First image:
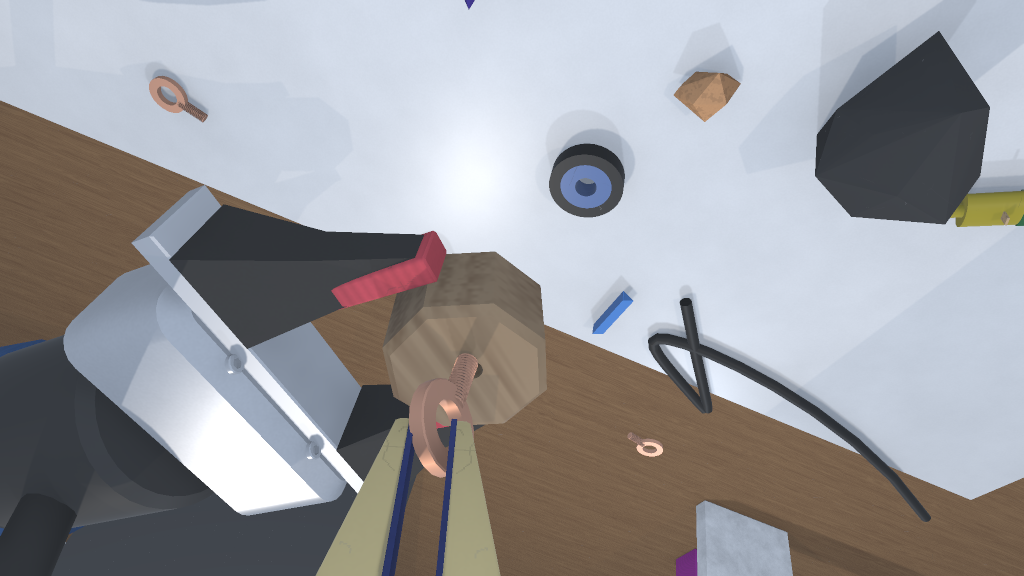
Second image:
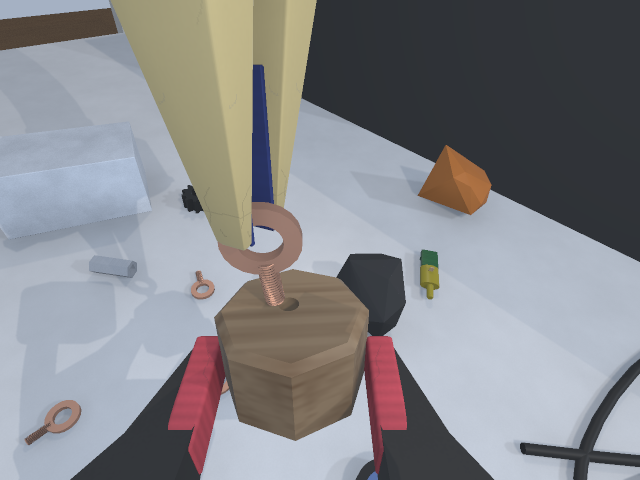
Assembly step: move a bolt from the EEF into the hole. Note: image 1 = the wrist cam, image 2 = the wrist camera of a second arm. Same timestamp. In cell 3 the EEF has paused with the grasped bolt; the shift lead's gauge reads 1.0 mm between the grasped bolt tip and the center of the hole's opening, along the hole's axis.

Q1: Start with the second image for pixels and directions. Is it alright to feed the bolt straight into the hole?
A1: Not yet. Tilt the bolt's rear end 6 degrees to the right and 9 degrees further from the camera, pivoting on its tip. Shift the bolt 3 mm to the right and 1 mm nearer to the camera. Then slide it straight in.

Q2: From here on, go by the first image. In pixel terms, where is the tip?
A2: (467, 361)

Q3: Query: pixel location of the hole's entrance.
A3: (471, 370)

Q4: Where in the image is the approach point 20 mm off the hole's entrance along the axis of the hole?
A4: (466, 439)

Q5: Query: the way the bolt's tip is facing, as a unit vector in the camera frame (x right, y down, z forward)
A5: [0.17, -0.54, 0.82]

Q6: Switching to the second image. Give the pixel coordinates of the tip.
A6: (275, 299)

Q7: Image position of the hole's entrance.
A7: (288, 304)

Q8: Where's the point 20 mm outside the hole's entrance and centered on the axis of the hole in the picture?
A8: (284, 234)

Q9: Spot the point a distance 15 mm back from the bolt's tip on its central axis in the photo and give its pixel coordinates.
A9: (264, 254)

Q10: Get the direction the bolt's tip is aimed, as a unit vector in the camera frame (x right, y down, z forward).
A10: [0.09, 0.79, 0.61]

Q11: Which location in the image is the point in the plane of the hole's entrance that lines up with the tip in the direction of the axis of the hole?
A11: (275, 302)

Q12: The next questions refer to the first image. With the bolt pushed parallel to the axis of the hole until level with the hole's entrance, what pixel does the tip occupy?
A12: (467, 358)
